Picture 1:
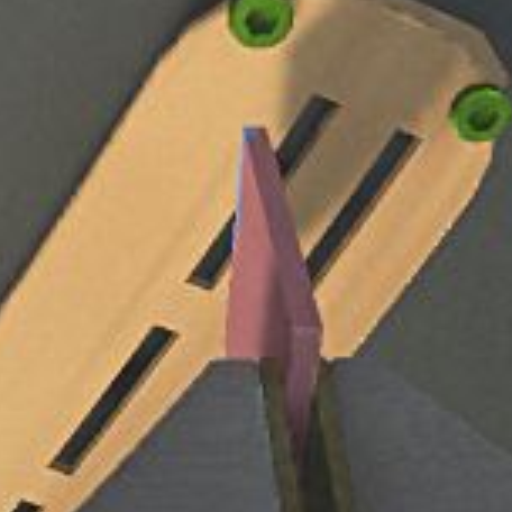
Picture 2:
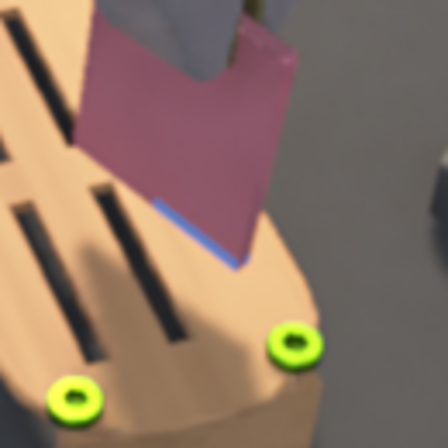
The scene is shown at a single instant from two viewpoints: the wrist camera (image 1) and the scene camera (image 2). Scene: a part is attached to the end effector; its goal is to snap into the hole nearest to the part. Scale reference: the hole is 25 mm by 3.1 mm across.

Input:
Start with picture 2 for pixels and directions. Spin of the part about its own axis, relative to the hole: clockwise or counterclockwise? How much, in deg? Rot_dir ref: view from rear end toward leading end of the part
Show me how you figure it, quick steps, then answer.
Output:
Across its leading end, its midline runs from (79, 142) to (242, 269)
Matched to the hole, that would run from (119, 124) to (201, 288)
So it's rolled about 25° counterclockwise
Answer: Counterclockwise, 25°
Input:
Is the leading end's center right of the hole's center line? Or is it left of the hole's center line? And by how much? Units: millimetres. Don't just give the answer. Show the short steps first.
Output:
Leading end at (159, 204), hole at (139, 260)
Gap along the axis ≈ 7.3 mm
Pushed straight in, it lands at (154, 250)
Its miss has a component of 13.2 px right
Scale that way ≈ 9.2 px/mm
Offset = 13.2 / 9.2 = 1.4 mm
Answer: Right, 1.4 mm
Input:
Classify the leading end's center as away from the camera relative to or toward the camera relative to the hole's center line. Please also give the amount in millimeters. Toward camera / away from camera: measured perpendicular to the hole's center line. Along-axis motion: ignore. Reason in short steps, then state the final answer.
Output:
Picture 2: leading end at (159, 204), hole at (139, 260)
Picture 1: leading end at (244, 239), hole at (261, 197)
Let g be the gap along the axis, d the offset away from picture 2's camera, and s the offset to the right in picture 2
s ≈ 1.4 mm
In picture 2 it looks 6.2 mm out along the axis: 0.68 g + 0.73 d = 6.2
In picture 1 it looks -2.1 mm across the axis (right is positive): -0.9 d - 0.44 s = -2.1
Solving: g = 7.3 mm, d = 1.6 mm
Answer: Away, 1.6 mm
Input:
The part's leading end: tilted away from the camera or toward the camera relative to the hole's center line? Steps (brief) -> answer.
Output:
Leading end at (159, 204)
20 mm back along its center line: (182, 75)
If it were straight, that would be at (174, 66)
The difference has a component of 8.2 px toward the camera
At about 6.75 px/mm, that's 8.2 / 6.75 = 1.2 mm
Its rear end leans asin(1.2 / 20) = 3° that way, so its leading end points away from the camera
Answer: Away
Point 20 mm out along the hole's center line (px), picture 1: (283, 324)
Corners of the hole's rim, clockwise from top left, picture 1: (313, 92), (341, 104), (211, 292), (184, 281)
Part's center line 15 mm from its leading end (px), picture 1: (263, 330)
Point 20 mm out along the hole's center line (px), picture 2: (153, 128)
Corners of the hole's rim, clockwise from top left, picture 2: (86, 186), (111, 180), (196, 338), (169, 345)
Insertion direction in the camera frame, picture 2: [0.05, 0.64, 0.77]
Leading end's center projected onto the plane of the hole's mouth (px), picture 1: (238, 196)
